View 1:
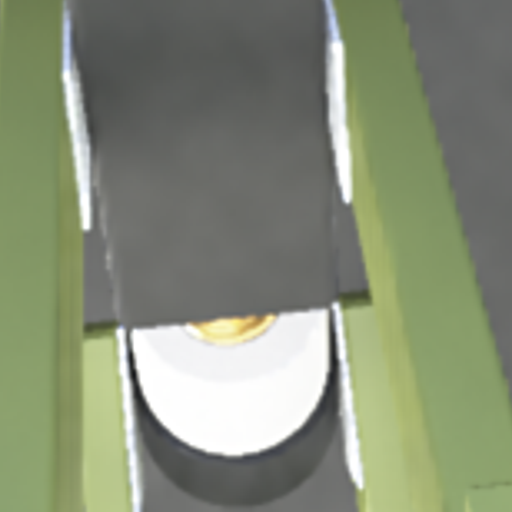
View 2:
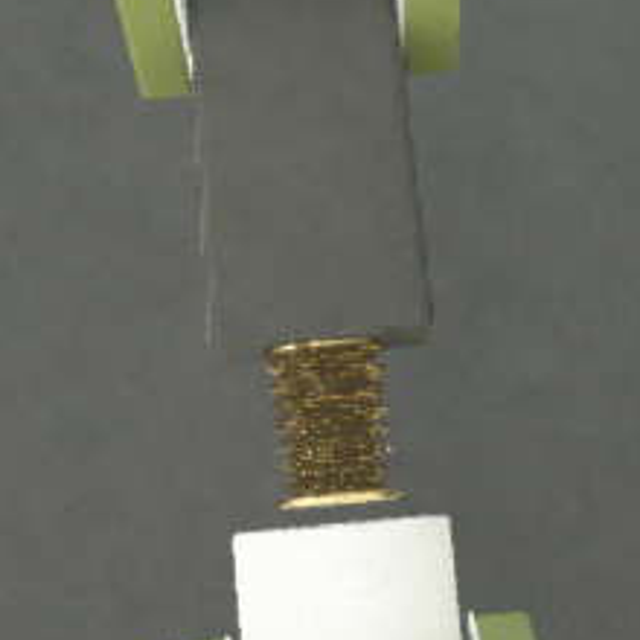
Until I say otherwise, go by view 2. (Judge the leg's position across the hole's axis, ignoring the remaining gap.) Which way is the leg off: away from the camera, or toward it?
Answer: toward
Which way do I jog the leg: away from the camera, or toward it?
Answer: away
